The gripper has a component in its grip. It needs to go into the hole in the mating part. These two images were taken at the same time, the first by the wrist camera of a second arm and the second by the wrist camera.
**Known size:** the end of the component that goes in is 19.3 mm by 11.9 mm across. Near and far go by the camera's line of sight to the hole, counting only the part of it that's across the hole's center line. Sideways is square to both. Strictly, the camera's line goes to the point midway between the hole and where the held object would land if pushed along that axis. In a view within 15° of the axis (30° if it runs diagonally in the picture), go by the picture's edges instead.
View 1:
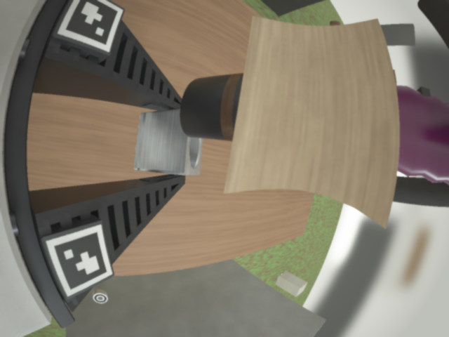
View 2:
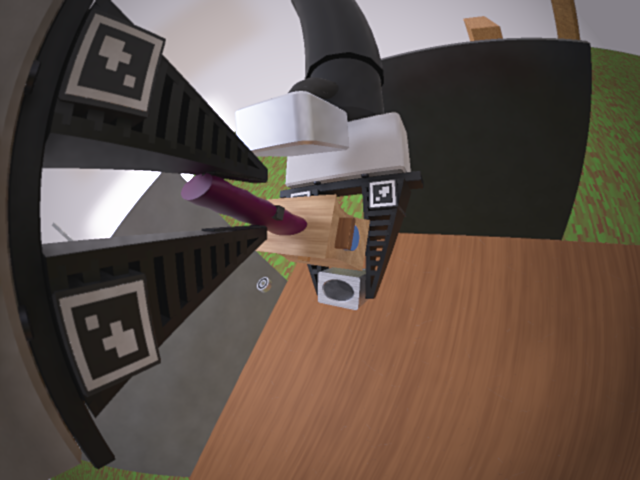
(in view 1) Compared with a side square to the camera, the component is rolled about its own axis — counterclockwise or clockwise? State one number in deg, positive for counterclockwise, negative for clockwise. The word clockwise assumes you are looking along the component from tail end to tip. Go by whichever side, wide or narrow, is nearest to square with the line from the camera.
-21
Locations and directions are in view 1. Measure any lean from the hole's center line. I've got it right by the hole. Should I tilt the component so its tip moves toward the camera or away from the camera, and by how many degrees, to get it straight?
Tip toward the camera, 19°
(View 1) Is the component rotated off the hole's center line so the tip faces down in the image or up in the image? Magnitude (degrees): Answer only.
up, 2°
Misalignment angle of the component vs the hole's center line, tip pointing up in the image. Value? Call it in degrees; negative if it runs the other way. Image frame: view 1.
2
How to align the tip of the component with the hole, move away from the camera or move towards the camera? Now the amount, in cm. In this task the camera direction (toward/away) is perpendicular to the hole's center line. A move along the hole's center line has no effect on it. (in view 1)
away, 2.3 cm
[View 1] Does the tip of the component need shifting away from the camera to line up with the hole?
yes
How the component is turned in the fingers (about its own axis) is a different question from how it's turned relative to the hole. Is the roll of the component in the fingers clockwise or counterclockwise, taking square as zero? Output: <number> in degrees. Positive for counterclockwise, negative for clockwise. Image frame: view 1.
1
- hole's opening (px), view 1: [195, 144]
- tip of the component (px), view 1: [193, 107]
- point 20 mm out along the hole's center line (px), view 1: [240, 146]
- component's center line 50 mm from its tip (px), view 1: [374, 120]
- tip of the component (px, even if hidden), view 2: [346, 251]
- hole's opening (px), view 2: [337, 290]
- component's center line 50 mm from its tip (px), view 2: [287, 225]
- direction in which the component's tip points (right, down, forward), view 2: [0.57, 0.23, 0.79]
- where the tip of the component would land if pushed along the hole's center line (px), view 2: [351, 249]
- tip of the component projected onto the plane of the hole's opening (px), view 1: [172, 108]
